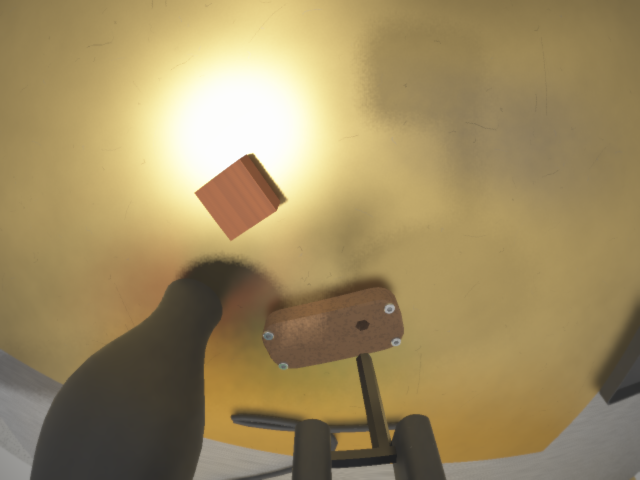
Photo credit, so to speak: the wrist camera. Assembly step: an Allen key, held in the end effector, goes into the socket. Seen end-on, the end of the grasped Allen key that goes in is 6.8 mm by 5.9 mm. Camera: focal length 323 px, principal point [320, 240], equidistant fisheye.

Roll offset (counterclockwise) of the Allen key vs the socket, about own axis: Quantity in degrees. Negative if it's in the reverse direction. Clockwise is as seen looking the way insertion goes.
-15.8
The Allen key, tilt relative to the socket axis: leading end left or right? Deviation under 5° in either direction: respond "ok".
ok
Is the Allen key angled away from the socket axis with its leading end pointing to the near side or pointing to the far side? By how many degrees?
Far side, 0.6°
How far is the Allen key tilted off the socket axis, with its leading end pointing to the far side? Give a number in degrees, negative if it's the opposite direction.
0.6
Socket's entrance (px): [362, 325]
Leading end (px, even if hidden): [363, 357]
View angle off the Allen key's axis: 44.1°
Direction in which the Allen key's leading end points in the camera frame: [-0.04, -0.38, 0.93]
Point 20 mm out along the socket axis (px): [367, 352]
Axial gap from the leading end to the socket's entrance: 0.0253 m
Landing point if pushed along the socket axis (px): [357, 322]
